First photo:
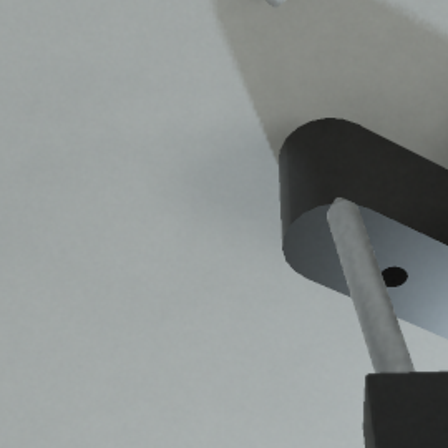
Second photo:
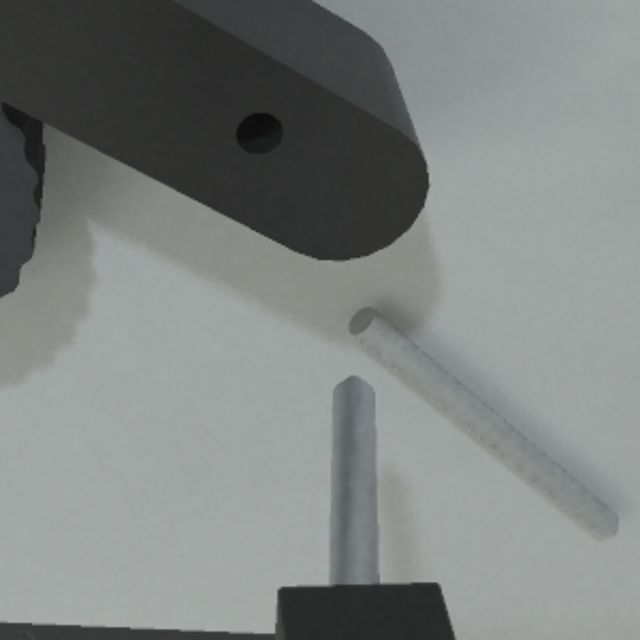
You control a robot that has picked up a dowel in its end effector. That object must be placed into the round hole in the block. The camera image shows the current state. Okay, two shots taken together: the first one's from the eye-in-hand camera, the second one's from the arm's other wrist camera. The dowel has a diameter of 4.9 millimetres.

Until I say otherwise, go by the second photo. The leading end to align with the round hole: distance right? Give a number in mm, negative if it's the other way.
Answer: -5.1
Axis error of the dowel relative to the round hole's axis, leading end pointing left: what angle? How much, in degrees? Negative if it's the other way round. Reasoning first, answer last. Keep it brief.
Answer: Leading end at [353, 379]
30 mm back along its center line: [353, 569]
If it were straight, that would be at [396, 575]
The difference has a component of 40.5 px left
At about 10.15 px/mm, that's 40.5 / 10.15 = 4.0 mm
Its tail end leans asin(4.0 / 30) = 8° that way, so its leading end points right
=> -8
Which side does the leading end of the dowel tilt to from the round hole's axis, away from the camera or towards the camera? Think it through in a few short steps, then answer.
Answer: If it were straight, the dowel would be seen about 42° from end-on
It's seen about 39° from end-on
Its tail end leans 42 - 39 = 3° towards the camera, so its leading end points away from the camera
=> away
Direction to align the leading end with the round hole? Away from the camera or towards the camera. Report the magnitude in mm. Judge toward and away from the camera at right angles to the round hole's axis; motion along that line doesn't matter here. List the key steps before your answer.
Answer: The second photo: leading end at [353, 379], round hole at [259, 133]
The first photo: leading end at [338, 200], round hole at [393, 277]
Let g be the gap along the axis, d the offset away from the second photo's camera, and s the offset to the right in the second photo
s ≈ 5.1 mm
In the second photo it looks 30.3 mm out along the axis: 0.51 g + 0.86 d - 0.03 s = 30.3
In the first photo it looks -12.7 mm out along the axis: 0.72 g - 0.7 d + 0.03 s = -12.7
Solving: g = 10.5 mm, d = 29.2 mm
=> towards, 29.2 mm
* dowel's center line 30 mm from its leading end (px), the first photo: [389, 354]
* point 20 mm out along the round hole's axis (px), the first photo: [407, 364]
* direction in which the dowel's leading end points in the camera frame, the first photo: [-0.14, -0.67, 0.73]
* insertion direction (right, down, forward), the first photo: [0.01, -0.66, 0.75]
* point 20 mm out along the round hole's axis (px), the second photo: [276, 236]
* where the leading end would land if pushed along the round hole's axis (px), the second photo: [341, 323]
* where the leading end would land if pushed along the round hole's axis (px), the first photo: [333, 157]
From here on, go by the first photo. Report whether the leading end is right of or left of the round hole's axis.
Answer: left
